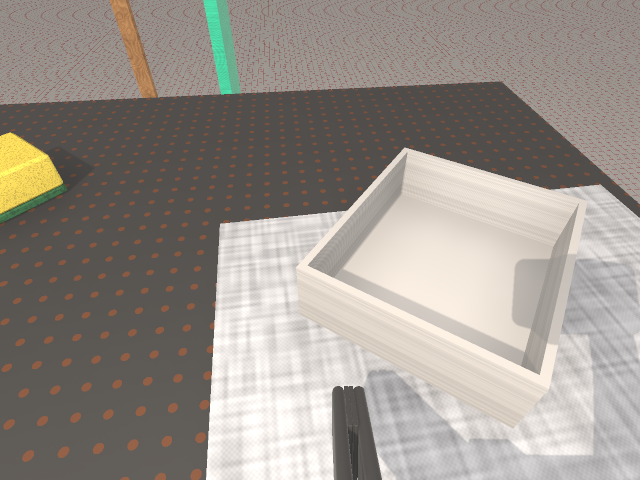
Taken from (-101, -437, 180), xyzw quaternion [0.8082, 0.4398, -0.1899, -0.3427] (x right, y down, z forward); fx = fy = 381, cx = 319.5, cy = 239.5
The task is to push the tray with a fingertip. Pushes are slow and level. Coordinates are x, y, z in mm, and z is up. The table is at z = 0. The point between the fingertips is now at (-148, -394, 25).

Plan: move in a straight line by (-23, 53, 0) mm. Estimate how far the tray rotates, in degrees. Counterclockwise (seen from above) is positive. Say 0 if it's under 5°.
0
